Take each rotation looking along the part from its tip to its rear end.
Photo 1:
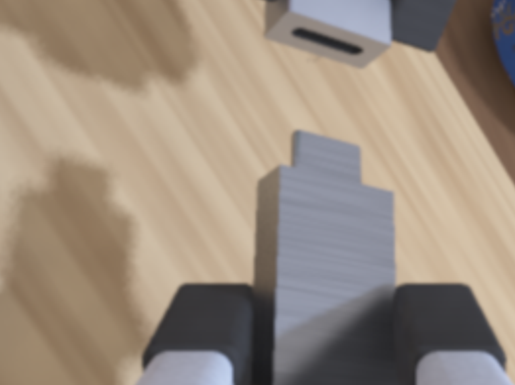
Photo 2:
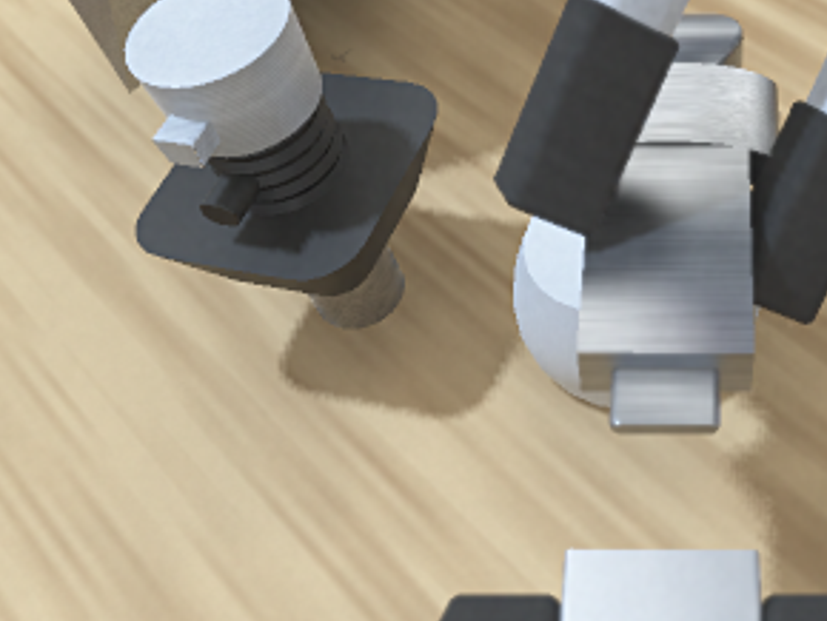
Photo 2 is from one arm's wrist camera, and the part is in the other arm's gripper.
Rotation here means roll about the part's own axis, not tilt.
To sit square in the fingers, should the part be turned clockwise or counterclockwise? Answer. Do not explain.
Clockwise
